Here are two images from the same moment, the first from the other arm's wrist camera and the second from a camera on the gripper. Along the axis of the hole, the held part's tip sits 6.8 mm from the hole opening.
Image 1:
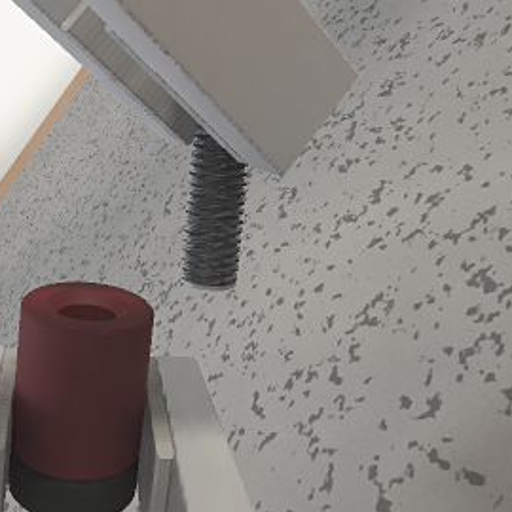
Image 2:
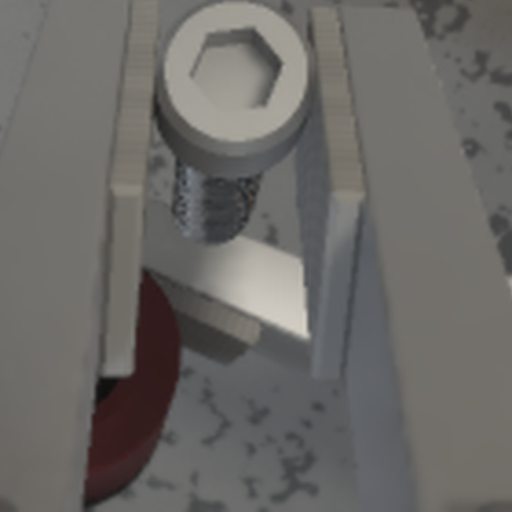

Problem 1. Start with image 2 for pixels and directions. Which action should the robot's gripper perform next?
Shift the held part 11.4 mm to the left and 12.3 mm toward the bottom of the picture. Then guide it straight in.
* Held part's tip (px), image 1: (207, 281)
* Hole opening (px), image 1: (88, 304)
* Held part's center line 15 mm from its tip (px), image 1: (218, 172)
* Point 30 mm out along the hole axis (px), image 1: (106, 96)
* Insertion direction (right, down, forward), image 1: [-0.09, 0.98, 0.16]
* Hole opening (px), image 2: (78, 356)
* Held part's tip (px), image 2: (212, 203)
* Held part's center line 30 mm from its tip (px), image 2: (232, 94)
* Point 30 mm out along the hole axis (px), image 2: (78, 278)
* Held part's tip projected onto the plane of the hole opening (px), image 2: (207, 222)
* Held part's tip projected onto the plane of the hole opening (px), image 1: (201, 329)
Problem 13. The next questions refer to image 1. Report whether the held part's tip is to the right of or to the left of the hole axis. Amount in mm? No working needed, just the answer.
Right, 16.2 mm
